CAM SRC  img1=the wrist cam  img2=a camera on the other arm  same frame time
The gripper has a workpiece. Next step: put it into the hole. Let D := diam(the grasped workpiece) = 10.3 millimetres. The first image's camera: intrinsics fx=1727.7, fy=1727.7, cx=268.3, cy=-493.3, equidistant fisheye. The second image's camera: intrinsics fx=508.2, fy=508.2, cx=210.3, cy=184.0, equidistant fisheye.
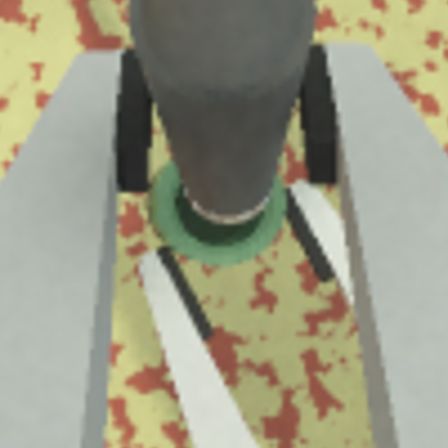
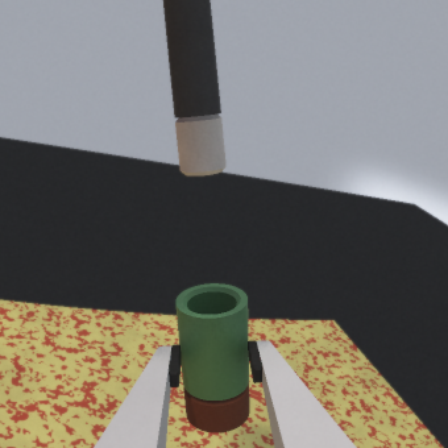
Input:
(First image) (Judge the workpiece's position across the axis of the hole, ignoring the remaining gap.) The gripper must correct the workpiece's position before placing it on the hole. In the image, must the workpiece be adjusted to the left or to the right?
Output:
To the right
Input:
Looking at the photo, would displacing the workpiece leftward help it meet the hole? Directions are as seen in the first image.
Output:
No
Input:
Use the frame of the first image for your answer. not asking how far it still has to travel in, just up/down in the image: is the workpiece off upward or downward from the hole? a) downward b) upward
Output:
b
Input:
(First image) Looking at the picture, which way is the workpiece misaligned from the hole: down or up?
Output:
Up
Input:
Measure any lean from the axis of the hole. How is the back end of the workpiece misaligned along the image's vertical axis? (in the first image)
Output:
Tilted up
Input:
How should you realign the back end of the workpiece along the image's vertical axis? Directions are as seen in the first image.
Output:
Tilt it down
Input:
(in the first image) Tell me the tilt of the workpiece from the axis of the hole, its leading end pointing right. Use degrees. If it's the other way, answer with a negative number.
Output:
5
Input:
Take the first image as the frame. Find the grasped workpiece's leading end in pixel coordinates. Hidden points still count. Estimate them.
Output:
[228, 179]
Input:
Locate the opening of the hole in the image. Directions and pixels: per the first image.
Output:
[221, 202]
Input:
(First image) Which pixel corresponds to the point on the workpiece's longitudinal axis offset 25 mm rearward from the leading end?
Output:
[227, 158]
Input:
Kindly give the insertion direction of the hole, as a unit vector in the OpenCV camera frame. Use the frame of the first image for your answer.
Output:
[-0.10, 0.40, 0.91]
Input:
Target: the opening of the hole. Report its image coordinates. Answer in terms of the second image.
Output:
[211, 299]
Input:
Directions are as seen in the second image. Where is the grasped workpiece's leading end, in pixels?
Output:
[203, 172]
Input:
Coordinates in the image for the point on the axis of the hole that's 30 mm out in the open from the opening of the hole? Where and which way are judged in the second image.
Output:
[205, 177]
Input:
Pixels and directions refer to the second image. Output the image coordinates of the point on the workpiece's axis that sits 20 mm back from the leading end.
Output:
[194, 82]
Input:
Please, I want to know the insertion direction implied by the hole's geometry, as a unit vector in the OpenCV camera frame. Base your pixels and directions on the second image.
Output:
[0.05, 0.96, 0.27]
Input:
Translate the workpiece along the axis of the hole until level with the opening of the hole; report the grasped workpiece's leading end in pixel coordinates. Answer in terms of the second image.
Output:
[210, 294]
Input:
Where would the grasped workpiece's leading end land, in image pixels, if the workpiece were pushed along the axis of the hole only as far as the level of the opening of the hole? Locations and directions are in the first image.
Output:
[209, 184]
